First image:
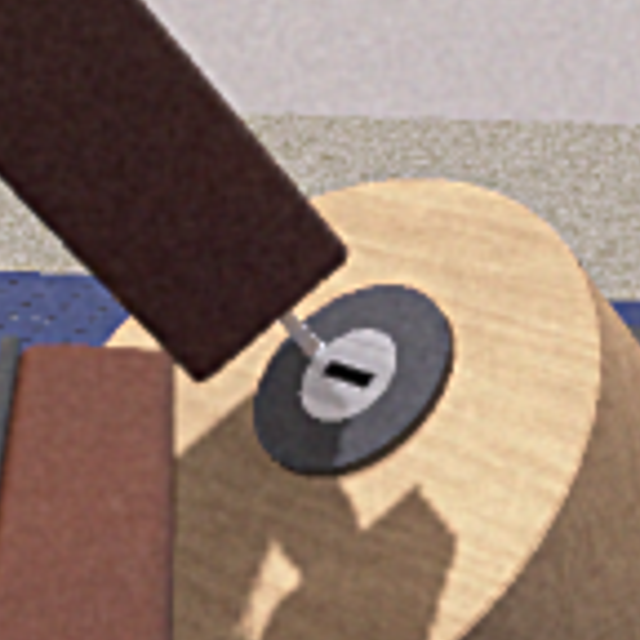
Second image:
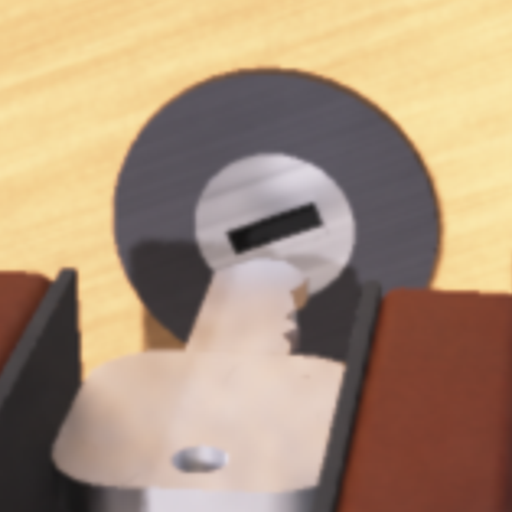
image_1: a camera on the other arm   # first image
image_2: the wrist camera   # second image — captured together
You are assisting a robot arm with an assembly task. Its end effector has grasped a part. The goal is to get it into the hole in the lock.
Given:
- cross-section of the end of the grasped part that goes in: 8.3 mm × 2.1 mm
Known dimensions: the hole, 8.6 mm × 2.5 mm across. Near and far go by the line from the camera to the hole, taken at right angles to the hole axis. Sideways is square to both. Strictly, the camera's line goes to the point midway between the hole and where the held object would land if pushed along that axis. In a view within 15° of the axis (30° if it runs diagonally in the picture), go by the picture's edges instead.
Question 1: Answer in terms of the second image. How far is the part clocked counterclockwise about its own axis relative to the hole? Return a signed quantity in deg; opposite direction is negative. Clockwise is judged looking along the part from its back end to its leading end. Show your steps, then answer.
Across its leading end, its midline runs from [254, 270] to [283, 271]
Matched to the hole, that would run from [255, 275] to [281, 266]
So it's rolled about 23° clockwise
So: -23

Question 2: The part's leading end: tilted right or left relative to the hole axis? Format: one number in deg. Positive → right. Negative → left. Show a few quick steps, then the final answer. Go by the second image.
Leading end at [268, 271]
30 mm back along its center line: [213, 437]
If it were straight, that would be at [213, 435]
The difference has a component of 1.1 px right
At about 13.64 px/mm, that's 1.1 / 13.64 = 0.1 mm
Its back end leans asin(0.1 / 30) = 0° that way
So: 0

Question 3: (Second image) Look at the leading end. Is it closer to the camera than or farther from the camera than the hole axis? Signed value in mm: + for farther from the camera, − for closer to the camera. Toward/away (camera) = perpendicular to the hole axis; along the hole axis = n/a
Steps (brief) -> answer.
The second image: leading end at [268, 271], hole at [274, 228]
The first image: leading end at [315, 350], hole at [348, 374]
Let g be the gap along the axis, d the offset away from the second image's camera, and s the offset to the right in the second image
s ≈ 0.7 mm
In the second image it looks 3.7 mm out along the axis: 0.41 g + 0.91 d = 3.7
In the first image it looks 5.1 mm out along the axis: 0.76 g + 0.21 d - 0.62 s = 5.1
Solving: g = 7.0 mm, d = 0.9 mm
So: 0.9

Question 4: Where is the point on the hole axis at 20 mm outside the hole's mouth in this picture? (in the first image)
[267, 283]

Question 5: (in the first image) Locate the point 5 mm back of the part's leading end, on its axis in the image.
[295, 327]

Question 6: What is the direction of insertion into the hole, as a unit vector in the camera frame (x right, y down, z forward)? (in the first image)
[0.53, 0.59, 0.61]

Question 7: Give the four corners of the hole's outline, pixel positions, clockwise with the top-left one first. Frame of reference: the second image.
[225, 231], [313, 201], [324, 225], [236, 255]

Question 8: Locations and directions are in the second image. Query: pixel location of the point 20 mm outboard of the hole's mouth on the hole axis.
[241, 324]

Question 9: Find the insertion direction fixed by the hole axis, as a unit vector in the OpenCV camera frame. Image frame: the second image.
[-0.02, -0.40, 0.92]

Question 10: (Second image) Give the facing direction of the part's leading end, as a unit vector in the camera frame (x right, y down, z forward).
[-0.02, -0.40, 0.91]

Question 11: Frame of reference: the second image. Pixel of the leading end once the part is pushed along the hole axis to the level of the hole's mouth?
[279, 239]

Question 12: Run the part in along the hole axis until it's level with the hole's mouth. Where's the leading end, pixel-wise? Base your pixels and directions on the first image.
[343, 381]
